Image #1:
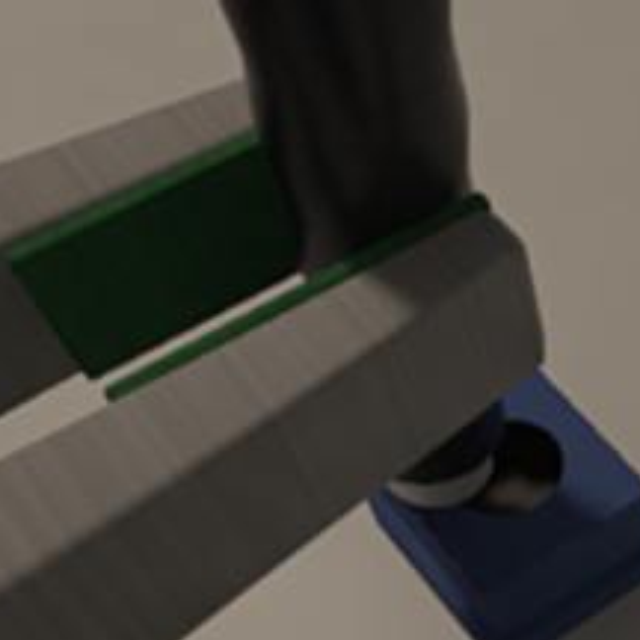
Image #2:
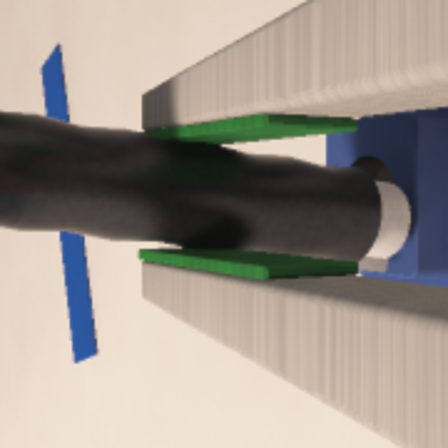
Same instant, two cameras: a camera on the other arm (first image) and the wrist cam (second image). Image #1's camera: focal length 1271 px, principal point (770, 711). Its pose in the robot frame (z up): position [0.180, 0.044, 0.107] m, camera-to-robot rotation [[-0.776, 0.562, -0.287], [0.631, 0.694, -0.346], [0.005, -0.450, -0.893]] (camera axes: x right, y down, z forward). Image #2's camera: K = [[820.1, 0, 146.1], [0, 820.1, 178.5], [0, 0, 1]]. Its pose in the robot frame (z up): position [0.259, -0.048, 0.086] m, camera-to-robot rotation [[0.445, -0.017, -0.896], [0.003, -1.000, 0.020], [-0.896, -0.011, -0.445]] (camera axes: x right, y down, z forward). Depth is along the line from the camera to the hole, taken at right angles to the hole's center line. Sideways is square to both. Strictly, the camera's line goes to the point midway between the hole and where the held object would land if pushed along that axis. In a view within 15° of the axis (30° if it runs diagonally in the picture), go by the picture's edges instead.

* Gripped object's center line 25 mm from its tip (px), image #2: (260, 204)
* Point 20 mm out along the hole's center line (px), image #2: (274, 195)
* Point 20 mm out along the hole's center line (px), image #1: (469, 346)
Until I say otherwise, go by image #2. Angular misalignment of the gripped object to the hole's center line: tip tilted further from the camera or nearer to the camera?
Nearer
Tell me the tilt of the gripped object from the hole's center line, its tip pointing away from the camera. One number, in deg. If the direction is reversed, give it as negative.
-3
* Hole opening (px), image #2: (367, 195)
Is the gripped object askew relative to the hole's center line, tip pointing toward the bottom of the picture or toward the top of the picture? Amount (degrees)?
7 degrees down
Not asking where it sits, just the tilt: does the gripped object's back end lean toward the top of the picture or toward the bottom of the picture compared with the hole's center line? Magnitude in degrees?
7 degrees up
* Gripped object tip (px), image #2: (385, 221)
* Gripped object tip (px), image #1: (436, 461)
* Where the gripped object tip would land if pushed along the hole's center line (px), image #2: (391, 221)
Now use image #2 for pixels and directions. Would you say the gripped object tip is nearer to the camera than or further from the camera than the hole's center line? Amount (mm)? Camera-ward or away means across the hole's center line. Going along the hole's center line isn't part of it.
6.1 mm nearer
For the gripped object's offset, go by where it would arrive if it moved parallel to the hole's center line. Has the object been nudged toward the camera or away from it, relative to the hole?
Toward it
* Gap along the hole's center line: 1.5 mm
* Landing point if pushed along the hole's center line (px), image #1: (439, 469)
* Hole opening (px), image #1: (504, 466)
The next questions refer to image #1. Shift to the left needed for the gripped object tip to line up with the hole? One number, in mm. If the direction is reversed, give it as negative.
-7.3
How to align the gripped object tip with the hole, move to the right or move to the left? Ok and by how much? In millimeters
7.3 mm right
